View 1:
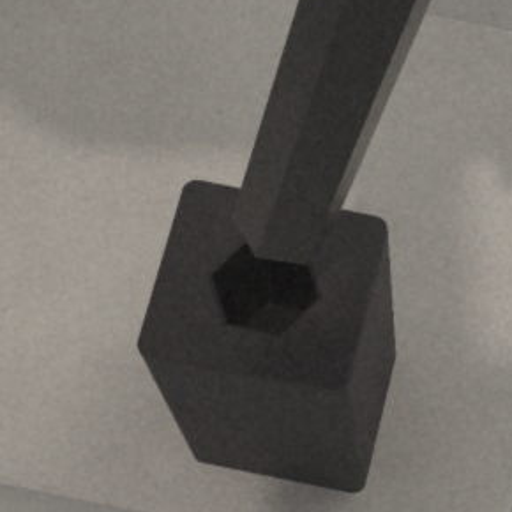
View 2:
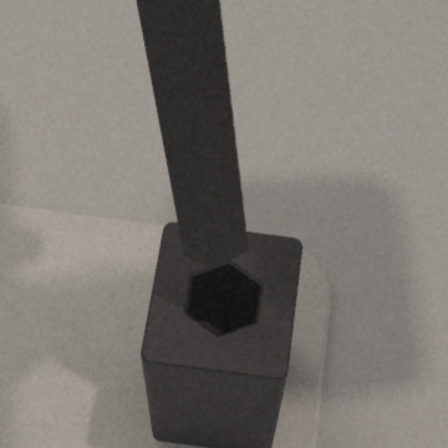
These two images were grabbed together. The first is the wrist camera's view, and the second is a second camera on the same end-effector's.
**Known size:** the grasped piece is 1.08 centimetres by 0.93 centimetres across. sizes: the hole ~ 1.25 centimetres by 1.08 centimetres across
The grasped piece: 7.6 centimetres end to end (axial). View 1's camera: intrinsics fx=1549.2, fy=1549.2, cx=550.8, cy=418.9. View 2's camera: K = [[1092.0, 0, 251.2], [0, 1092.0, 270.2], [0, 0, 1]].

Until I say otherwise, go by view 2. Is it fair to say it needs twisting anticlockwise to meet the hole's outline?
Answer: No

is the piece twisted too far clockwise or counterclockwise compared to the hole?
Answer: counterclockwise

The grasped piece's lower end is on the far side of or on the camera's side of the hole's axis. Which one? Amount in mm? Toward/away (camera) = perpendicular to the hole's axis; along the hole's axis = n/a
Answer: far side, 3 mm

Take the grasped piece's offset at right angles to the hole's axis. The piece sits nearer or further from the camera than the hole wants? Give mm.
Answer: Further, 3 mm.

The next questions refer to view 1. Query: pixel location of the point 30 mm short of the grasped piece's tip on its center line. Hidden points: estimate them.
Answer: [341, 63]

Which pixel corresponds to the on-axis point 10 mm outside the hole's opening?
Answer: [254, 248]

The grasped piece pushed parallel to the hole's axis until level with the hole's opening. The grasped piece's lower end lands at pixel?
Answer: [292, 274]

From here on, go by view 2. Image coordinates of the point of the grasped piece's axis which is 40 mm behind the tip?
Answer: [182, 21]

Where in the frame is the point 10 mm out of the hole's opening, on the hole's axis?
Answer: [225, 271]

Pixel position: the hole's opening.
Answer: [223, 297]

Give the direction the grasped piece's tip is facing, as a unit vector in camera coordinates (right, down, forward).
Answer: [0.07, 0.64, 0.77]

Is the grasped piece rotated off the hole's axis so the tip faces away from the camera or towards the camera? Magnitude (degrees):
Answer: towards, 15°

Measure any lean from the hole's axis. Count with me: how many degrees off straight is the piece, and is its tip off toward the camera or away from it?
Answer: 15 degrees, toward the camera.

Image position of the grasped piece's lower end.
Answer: [215, 242]

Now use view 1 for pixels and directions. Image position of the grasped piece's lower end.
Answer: [282, 225]

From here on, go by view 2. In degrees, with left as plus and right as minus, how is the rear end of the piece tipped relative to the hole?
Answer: +7°

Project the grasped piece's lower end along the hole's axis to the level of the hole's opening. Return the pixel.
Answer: [214, 279]

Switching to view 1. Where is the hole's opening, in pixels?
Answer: [264, 283]
